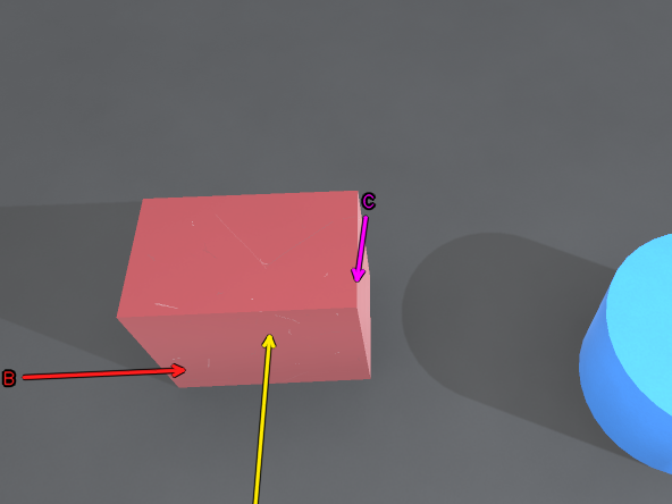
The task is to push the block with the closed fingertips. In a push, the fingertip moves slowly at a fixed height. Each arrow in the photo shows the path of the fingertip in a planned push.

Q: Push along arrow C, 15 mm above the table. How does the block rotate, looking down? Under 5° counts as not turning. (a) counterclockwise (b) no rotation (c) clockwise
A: c
